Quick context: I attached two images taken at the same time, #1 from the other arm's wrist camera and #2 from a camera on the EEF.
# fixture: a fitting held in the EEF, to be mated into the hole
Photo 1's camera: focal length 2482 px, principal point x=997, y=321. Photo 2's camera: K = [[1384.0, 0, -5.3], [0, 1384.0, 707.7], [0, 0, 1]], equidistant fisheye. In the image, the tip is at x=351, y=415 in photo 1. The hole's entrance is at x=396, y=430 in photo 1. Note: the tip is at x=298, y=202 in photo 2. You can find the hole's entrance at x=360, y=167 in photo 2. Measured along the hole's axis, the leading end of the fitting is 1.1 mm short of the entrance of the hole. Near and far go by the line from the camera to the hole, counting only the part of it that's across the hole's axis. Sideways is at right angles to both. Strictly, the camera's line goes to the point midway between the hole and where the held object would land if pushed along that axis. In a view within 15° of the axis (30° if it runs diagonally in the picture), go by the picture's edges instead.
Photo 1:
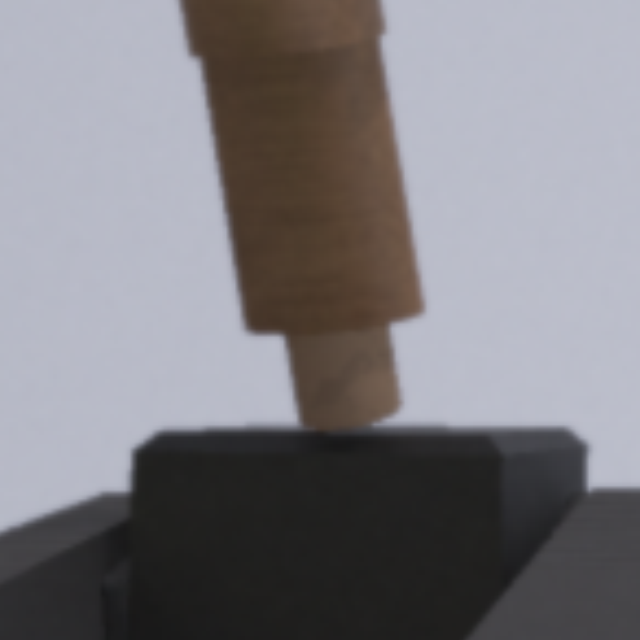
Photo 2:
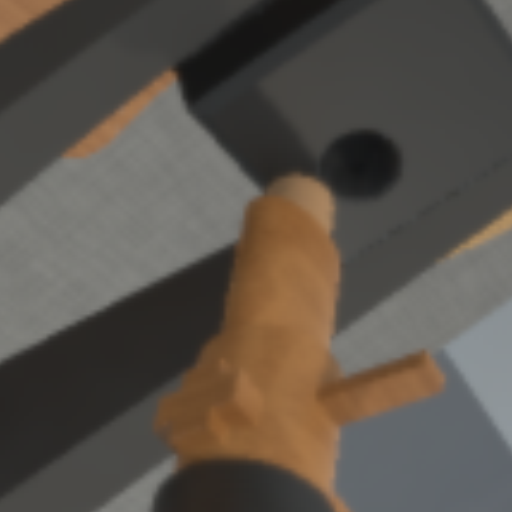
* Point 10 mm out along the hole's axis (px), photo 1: x=399, y=284
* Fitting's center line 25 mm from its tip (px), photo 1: x=288, y=39
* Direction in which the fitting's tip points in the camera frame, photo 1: [0.09, 0.96, 0.25]
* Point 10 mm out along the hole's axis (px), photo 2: x=386, y=223
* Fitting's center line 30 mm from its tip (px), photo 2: x=262, y=425
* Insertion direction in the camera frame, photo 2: [-0.03, -0.79, 0.62]
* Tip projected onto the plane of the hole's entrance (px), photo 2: x=296, y=196
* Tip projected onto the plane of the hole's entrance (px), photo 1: x=350, y=431
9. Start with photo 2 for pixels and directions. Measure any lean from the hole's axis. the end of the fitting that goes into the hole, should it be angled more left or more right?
left
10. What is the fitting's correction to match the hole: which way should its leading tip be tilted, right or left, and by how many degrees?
Left, 17 degrees
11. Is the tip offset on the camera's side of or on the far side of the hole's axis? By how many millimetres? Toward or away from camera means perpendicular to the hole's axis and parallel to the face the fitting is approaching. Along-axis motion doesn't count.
Far side, 0.5 mm
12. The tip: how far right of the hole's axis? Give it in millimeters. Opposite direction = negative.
-6.7
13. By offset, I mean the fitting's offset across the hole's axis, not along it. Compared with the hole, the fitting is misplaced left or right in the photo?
Left
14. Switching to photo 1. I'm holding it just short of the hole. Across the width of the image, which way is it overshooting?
To the left.
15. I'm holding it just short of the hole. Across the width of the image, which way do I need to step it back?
To the right.
